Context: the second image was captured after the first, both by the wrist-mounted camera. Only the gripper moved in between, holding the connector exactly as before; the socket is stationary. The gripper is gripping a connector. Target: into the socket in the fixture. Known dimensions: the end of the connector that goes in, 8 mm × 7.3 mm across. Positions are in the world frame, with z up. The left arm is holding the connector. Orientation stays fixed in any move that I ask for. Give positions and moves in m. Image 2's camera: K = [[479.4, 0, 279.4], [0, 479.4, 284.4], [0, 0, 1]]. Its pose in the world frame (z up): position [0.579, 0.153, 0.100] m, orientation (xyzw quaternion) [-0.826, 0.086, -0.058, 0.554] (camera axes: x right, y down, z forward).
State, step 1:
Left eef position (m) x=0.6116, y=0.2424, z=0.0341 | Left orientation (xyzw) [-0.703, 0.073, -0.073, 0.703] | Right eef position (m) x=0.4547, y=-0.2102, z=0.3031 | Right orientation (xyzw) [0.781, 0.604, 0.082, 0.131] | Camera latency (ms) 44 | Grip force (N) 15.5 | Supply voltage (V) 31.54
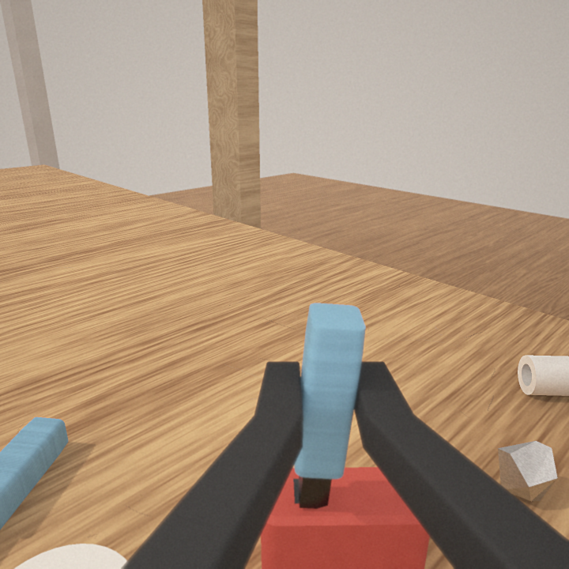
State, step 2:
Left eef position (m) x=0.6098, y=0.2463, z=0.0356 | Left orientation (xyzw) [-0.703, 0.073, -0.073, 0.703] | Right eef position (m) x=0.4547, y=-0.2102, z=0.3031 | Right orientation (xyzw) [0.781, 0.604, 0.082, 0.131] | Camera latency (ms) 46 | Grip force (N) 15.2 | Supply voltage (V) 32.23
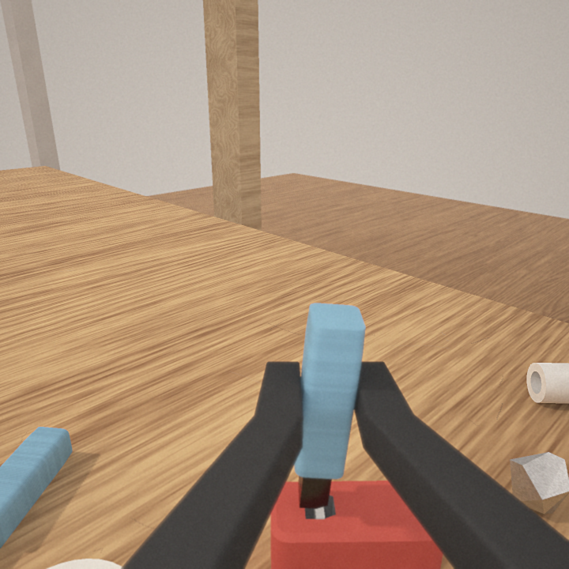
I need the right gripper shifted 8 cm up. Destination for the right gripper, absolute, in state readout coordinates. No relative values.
x=0.4547, y=-0.2102, z=0.3831
